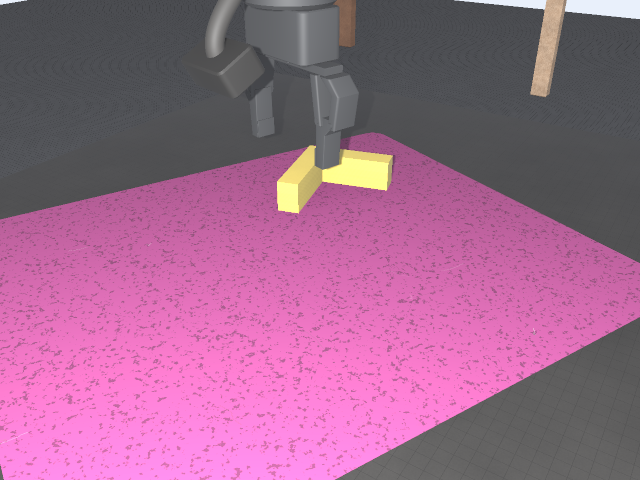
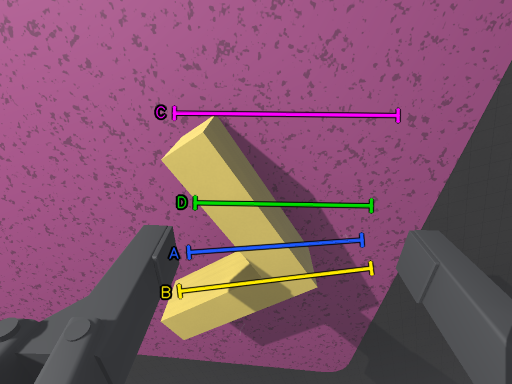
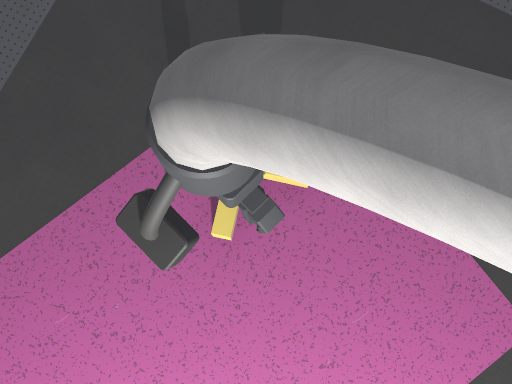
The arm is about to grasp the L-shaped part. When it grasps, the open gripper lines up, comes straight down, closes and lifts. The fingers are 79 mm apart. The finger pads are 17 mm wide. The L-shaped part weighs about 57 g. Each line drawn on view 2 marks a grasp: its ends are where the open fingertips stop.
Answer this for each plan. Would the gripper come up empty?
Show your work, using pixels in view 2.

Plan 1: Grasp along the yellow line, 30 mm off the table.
Open fingertips: [179, 291] and [371, 268]
Way in: clear.
Between the pads: nothing. They close 4 mm short of it.
Answer: Yes.
